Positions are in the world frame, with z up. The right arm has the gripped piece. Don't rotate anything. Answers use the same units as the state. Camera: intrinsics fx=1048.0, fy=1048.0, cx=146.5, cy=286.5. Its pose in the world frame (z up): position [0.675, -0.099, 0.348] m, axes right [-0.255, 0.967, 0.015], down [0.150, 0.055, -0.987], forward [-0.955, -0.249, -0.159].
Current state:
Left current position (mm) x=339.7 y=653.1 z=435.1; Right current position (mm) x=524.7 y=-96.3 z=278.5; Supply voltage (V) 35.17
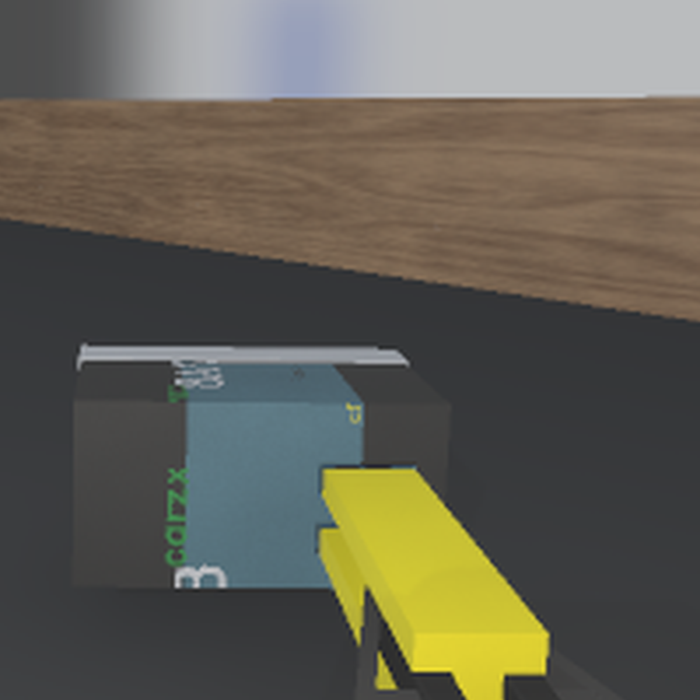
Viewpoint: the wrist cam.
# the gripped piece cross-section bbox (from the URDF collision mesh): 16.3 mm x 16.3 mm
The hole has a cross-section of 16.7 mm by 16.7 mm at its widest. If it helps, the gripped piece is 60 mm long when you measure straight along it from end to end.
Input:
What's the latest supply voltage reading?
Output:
35.17 V
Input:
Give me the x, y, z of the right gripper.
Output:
x=524.7 y=-96.3 z=278.5
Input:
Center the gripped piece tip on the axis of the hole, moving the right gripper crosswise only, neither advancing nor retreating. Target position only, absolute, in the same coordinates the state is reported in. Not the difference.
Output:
x=524.7 y=-96.3 z=278.4
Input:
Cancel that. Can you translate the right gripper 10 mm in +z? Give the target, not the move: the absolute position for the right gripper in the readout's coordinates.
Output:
x=524.7 y=-96.3 z=288.5
